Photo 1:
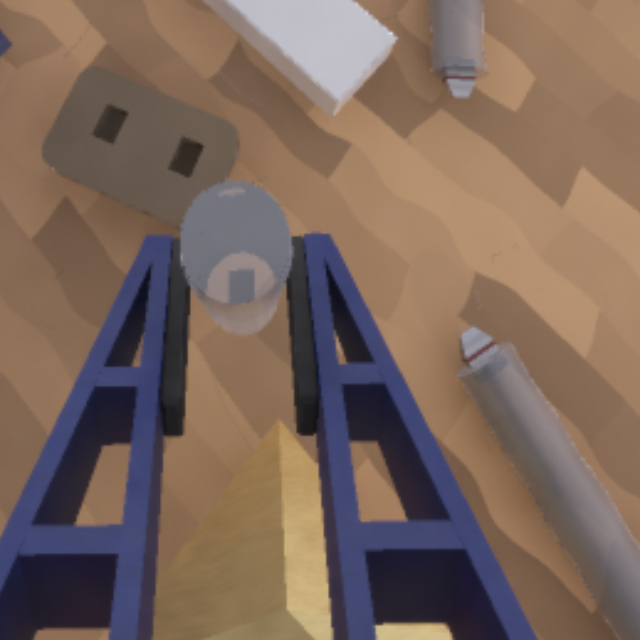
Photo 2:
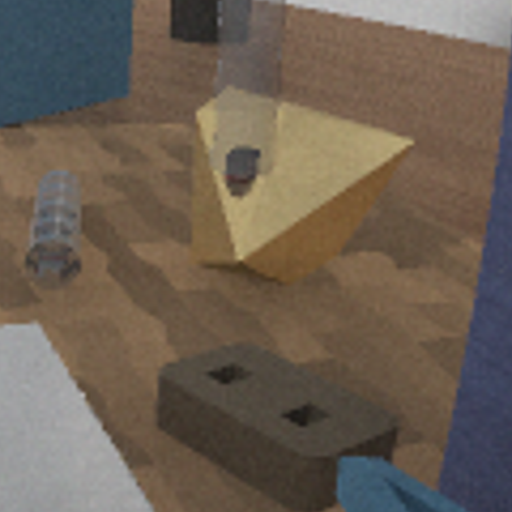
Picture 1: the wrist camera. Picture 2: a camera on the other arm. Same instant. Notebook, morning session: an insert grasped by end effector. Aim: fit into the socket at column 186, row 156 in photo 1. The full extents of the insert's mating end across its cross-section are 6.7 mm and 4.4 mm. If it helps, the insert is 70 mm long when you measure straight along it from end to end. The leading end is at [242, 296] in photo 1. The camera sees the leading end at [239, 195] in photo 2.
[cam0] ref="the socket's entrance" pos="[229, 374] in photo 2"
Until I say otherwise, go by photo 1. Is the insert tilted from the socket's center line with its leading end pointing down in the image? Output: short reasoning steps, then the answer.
Leading end at [242, 296]
50 mm back along its center line: [238, 263]
If it were straight, that would be at [242, 282]
The difference has a component of 19.5 px up in the image
At about 8.82 px/mm, that's 19.5 / 8.82 = 2.2 mm
Its top leans asin(2.2 / 50) = 3° that way, so its leading end points down in the image
Answer: Yes

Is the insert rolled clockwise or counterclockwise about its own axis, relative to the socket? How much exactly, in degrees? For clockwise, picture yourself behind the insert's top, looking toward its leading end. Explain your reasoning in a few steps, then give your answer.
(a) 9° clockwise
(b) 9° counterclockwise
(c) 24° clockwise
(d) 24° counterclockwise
Across its leading end, its midline runs from [236, 296] to [248, 296]
Matched to the socket, that would run from [236, 293] to [247, 298]
So it's rolled about 24° counterclockwise
Answer: d

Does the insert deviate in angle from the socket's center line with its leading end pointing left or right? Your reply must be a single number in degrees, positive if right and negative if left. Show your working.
Leading end at [242, 296]
50 mm back along its center line: [238, 263]
If it were straight, that would be at [242, 282]
The difference has a component of 4.0 px left
At about 8.09 px/mm, that's 4.0 / 8.09 = 0.5 mm
Its top leans asin(0.5 / 50) = 1° that way, so its leading end points right
Answer: 1

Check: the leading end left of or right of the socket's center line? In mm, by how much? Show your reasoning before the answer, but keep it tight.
Leading end at [242, 296], socket at [186, 156]
Gap along the axis ≈ 24.1 mm
Pushed straight in, it lands at [242, 300]
Its miss has a component of 58.0 px right
Scale that way ≈ 4.74 px/mm
Offset = 58.0 / 4.74 = 12.2 mm
Answer: 12.2 mm right

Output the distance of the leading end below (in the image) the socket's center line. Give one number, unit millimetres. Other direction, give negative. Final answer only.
28.4

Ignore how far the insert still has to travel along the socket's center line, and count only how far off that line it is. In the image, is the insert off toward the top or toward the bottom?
Bottom

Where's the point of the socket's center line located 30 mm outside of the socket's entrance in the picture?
[176, 127]

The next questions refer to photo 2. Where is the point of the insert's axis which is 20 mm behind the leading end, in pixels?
[247, 95]

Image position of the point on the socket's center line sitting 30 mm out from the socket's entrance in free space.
[245, 211]

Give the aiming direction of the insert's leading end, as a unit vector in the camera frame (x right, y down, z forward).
[-0.01, 0.90, 0.44]

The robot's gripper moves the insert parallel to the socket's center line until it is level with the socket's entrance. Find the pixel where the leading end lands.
[229, 309]
